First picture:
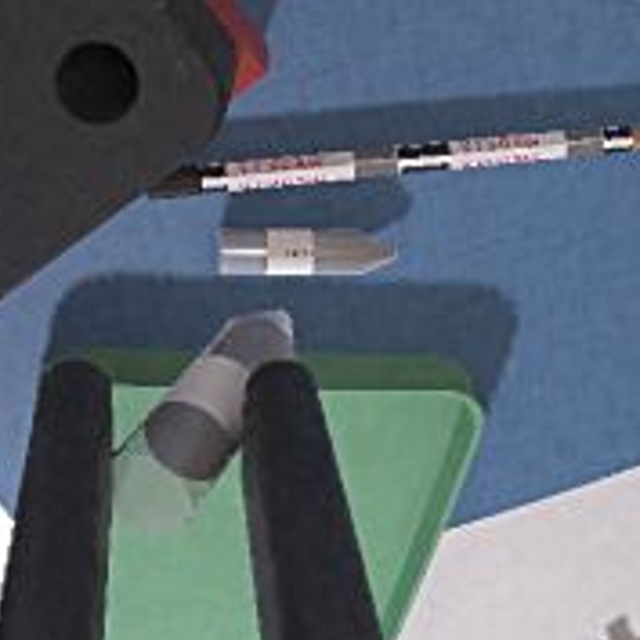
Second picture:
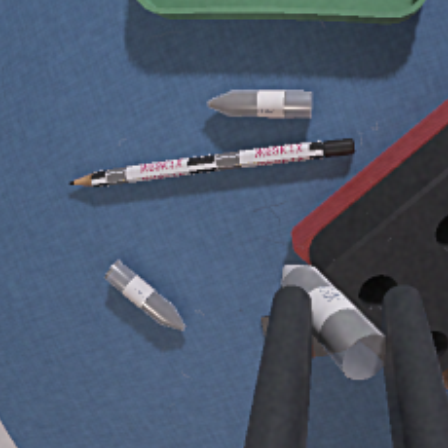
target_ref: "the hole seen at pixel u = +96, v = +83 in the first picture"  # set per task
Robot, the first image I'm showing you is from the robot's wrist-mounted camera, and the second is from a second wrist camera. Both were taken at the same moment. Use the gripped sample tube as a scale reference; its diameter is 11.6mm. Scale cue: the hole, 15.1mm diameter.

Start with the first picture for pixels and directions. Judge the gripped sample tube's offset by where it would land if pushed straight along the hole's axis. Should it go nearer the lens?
Yes
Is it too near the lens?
No
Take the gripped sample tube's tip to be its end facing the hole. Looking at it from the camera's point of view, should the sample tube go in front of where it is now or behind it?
front
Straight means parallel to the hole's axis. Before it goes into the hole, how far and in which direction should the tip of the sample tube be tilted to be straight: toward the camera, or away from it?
6° away from the camera
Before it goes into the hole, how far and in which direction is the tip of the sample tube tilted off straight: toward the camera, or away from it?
6° toward the camera
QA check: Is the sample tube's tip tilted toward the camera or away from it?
The tip is tilted 6° toward the camera.
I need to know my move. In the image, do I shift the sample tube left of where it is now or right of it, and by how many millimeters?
Left of it, 40.6 mm
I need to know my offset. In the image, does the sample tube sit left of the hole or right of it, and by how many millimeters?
Right of it, 40.6 mm
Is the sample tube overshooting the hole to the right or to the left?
right
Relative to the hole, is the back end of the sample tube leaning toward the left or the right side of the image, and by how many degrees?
Toward the left side, 17 degrees
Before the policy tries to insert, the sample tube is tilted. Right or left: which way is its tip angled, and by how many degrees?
Right, 17 degrees
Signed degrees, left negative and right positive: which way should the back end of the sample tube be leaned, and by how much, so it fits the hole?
+17°
